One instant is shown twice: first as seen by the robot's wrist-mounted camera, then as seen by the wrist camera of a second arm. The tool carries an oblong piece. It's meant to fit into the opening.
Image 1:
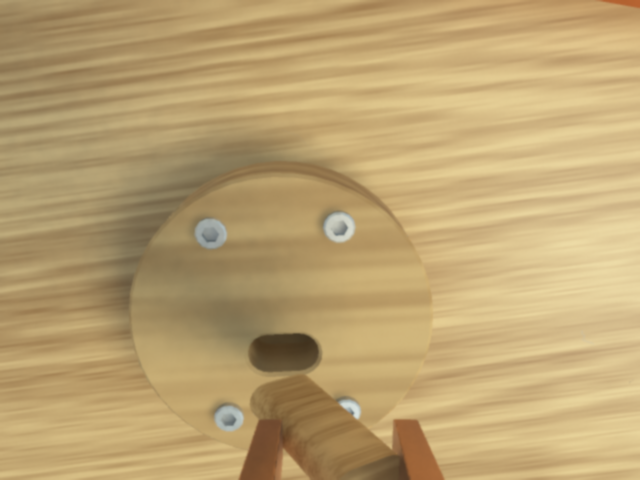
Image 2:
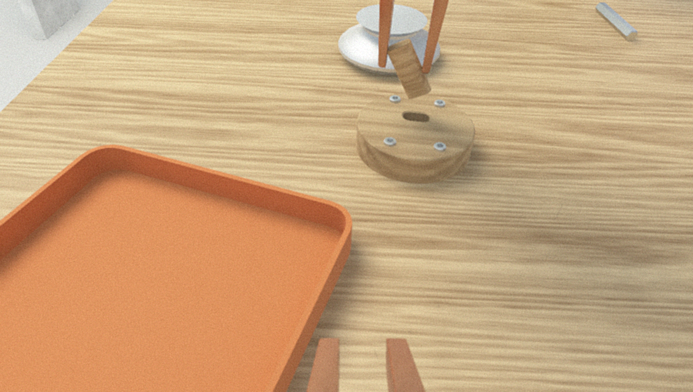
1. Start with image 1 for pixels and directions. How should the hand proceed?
Swing the oblong piece's rear end 29 deg left and 3 deg farther from the camera, pivoting on its leading end. Roll it 3 deg counterclockwise, as seen from its rear end. Move the oblong piece 2.0 mm closer to the camera. Then guide it straight in.
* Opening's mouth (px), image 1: (283, 354)
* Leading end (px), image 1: (281, 395)
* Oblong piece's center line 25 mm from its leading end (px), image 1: (352, 465)
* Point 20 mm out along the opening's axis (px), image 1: (279, 404)
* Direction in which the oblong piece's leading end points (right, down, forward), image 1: [-0.50, -0.24, 0.83]
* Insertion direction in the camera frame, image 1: [-0.03, -0.28, 0.96]
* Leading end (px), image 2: (419, 93)
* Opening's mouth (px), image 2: (416, 116)
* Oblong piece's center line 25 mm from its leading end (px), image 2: (401, 53)
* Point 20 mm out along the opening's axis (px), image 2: (421, 84)
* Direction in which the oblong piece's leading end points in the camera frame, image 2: [0.44, 0.72, 0.54]
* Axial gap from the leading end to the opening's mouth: 13.4 mm
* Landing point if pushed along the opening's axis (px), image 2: (416, 114)
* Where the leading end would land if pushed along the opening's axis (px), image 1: (284, 362)
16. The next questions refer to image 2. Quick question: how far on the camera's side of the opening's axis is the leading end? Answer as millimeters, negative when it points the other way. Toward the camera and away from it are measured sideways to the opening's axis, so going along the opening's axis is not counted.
-2.0
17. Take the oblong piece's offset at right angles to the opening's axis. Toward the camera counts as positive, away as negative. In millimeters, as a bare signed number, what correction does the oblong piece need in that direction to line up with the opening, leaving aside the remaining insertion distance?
2.0
